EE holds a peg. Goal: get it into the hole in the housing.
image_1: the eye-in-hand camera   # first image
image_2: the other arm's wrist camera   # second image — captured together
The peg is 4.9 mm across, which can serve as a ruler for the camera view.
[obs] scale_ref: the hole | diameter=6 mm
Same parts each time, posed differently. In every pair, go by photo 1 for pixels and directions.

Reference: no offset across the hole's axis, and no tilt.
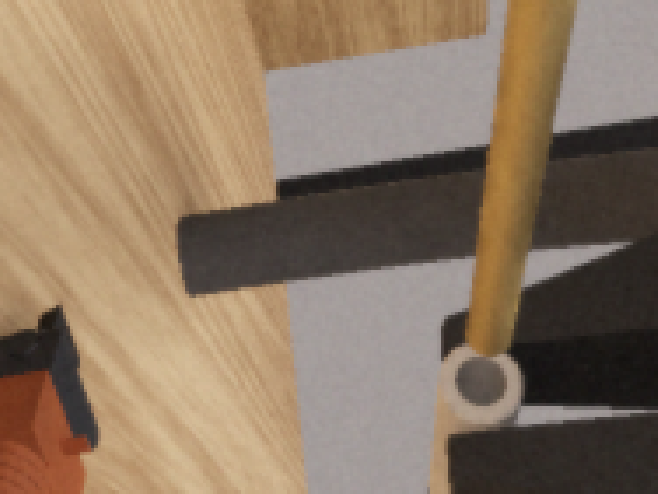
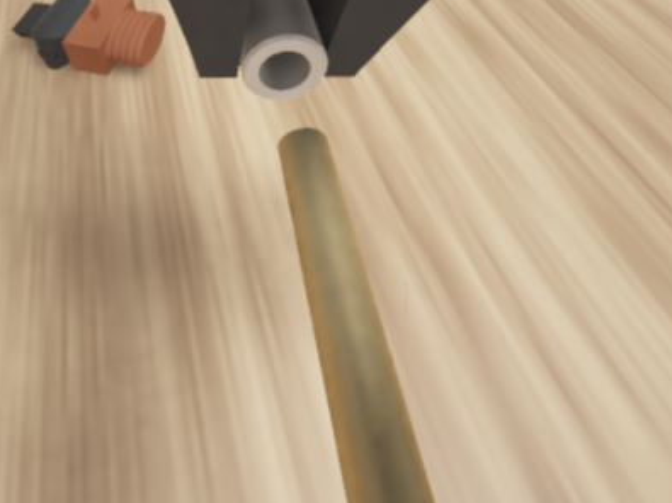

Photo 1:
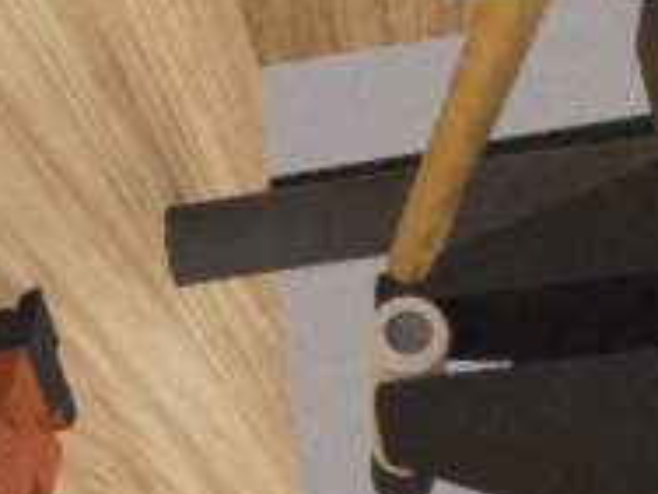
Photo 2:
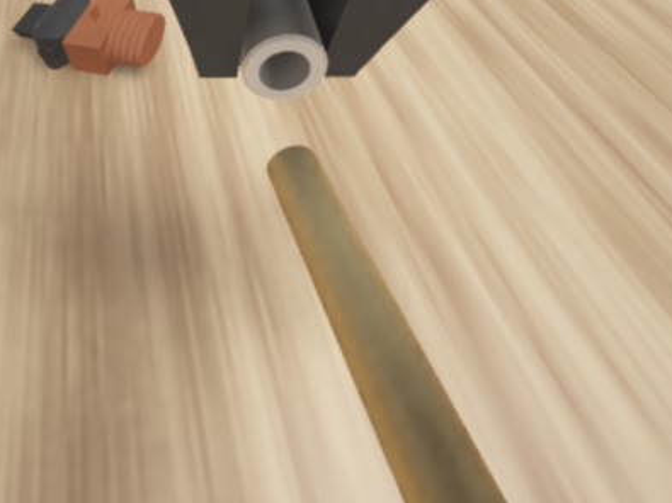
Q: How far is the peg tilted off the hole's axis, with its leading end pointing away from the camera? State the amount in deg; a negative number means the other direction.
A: +8

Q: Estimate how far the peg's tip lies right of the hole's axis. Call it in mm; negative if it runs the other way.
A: -0.3
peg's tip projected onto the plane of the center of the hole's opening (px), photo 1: (406,320)

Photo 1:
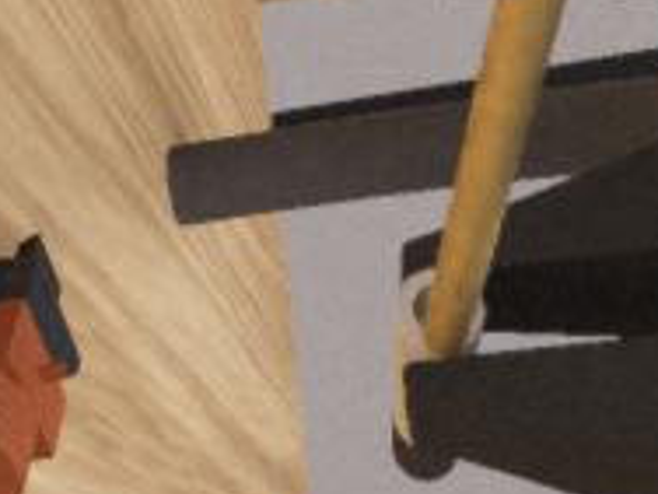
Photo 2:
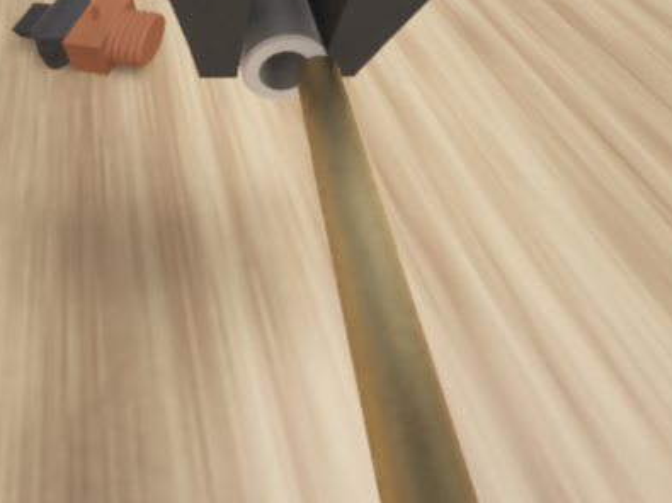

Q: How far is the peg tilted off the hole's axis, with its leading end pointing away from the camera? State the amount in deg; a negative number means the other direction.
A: -4

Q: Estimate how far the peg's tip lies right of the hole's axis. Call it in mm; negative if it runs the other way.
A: +0.8
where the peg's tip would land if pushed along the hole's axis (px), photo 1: (443,338)

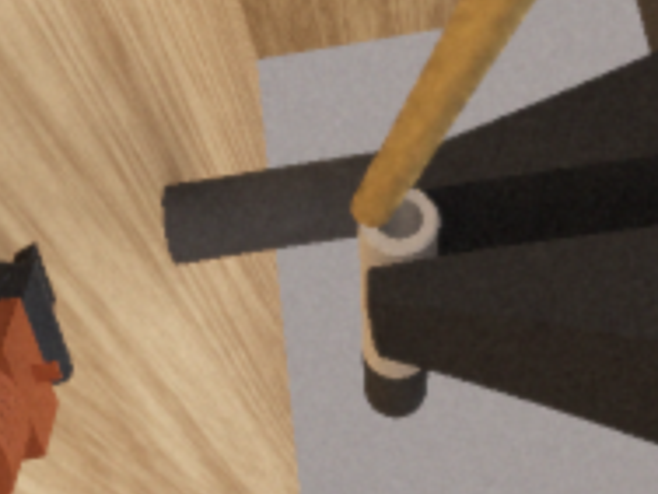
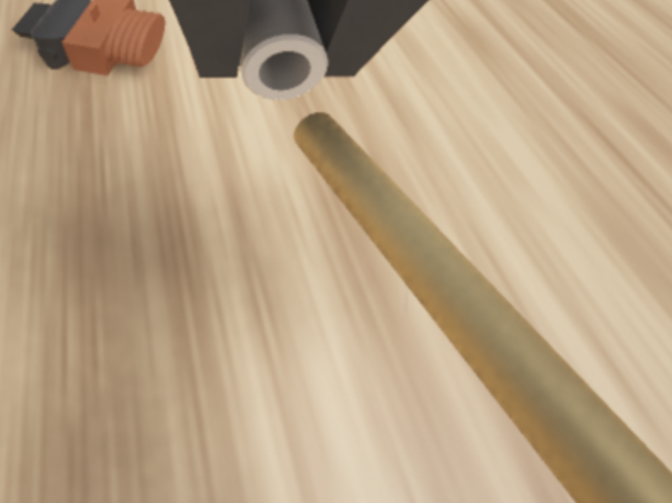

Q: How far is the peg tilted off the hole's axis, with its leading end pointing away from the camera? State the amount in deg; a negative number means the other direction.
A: +15

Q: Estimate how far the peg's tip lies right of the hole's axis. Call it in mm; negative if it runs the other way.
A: -3.2
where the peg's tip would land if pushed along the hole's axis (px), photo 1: (372,237)

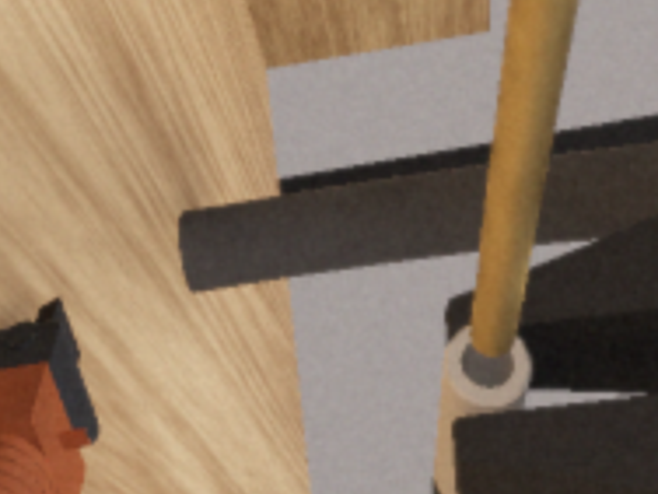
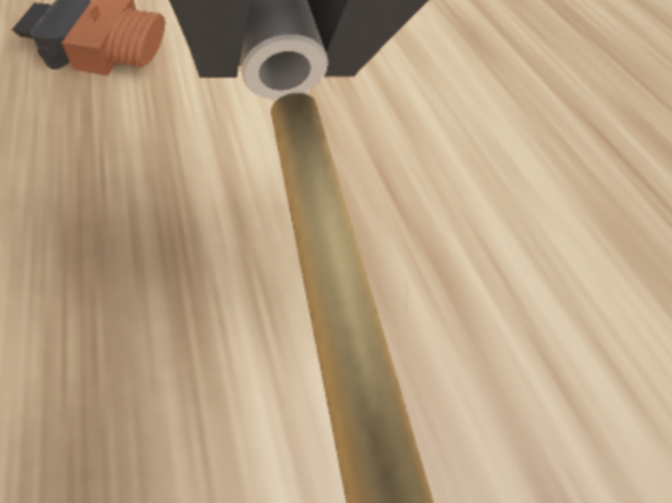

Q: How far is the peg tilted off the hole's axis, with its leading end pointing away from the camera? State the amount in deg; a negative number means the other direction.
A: 0

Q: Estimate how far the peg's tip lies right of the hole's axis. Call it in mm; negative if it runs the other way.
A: +0.1
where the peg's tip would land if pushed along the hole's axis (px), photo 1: (488,361)
